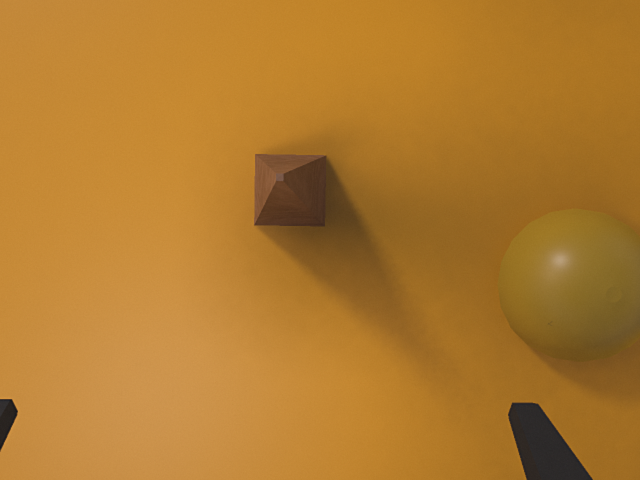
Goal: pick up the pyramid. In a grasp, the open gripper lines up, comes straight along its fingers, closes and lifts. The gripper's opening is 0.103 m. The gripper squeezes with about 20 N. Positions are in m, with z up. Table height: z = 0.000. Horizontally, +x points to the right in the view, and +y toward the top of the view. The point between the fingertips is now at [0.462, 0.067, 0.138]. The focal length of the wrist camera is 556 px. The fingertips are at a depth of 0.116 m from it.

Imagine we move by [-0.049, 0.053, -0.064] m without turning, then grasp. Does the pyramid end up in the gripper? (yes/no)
no

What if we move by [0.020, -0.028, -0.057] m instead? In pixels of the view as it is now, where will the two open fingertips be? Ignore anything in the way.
[180, 434] and [510, 436]

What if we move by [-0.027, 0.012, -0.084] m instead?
[65, 293] and [353, 295]
